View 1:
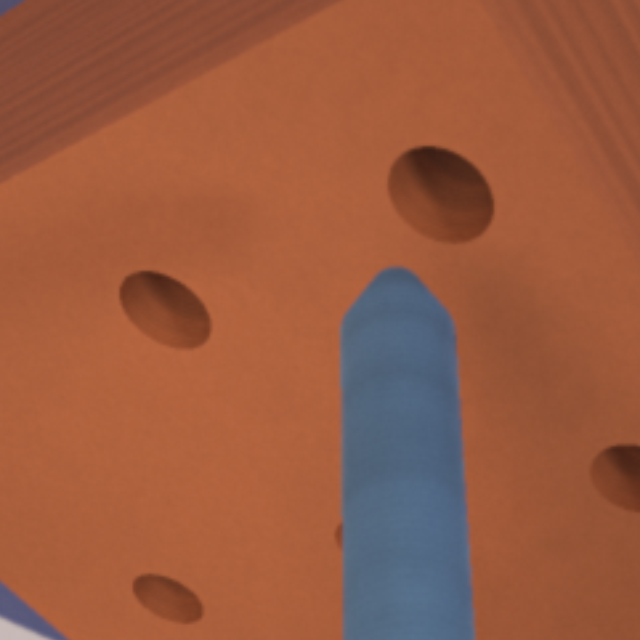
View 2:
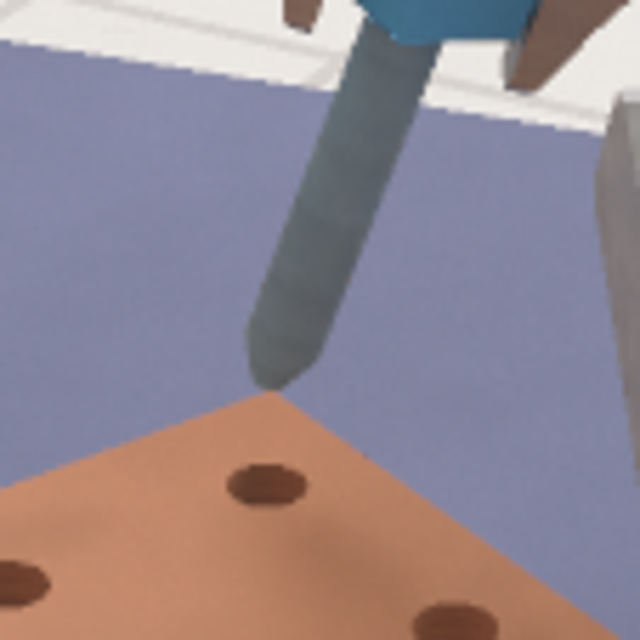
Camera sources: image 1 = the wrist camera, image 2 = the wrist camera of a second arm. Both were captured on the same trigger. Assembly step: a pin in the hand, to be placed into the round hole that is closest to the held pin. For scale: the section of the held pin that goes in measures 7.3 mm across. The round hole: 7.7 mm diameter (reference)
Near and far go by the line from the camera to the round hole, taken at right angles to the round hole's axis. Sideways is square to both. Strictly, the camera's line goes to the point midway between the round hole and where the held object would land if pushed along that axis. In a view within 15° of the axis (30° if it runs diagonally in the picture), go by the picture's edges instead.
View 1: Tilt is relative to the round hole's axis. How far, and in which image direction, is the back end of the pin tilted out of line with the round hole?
18° to the right
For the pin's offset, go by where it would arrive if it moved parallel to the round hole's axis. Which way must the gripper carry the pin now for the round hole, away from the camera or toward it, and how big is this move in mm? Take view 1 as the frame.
Away from the camera, 1.0 mm.
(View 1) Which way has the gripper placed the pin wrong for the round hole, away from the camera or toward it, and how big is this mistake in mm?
Toward the camera, 1.0 mm.
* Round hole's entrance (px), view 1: (440, 196)
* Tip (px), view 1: (396, 285)
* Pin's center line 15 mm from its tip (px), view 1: (402, 460)
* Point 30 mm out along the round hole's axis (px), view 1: (295, 512)
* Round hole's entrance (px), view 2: (266, 485)
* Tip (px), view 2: (267, 381)
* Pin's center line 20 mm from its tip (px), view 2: (338, 199)
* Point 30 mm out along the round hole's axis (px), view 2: (263, 199)
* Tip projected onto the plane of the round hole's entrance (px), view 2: (268, 480)
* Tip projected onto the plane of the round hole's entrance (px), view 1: (442, 184)
